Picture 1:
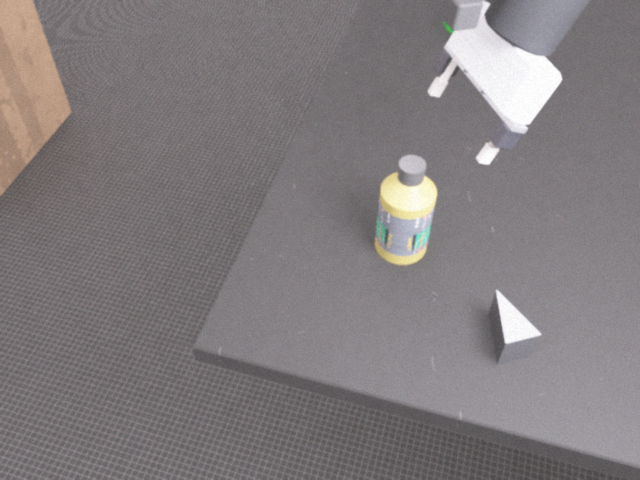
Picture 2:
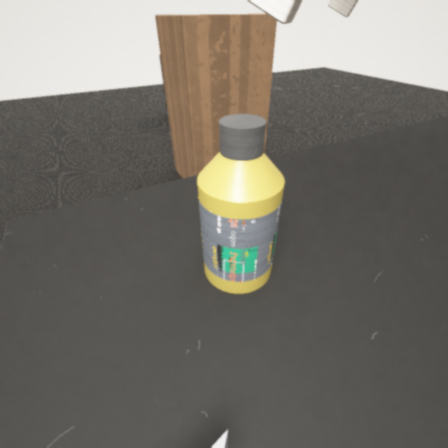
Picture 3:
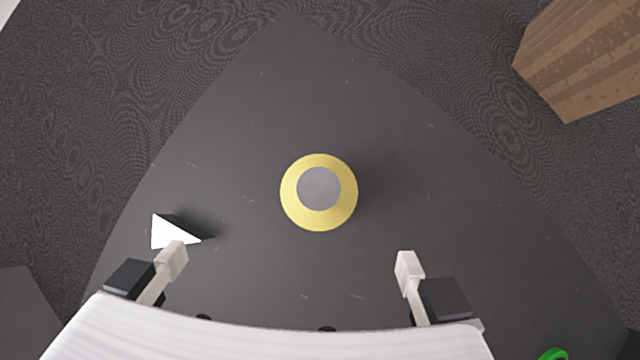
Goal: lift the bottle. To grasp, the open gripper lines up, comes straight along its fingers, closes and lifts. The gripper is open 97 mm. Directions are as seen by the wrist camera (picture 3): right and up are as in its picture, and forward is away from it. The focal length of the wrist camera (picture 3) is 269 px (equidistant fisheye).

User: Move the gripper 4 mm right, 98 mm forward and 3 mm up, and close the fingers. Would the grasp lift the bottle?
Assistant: No

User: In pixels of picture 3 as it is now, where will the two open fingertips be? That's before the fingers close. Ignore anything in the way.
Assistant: [246, 218] and [367, 222]

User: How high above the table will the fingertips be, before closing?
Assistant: 81 mm
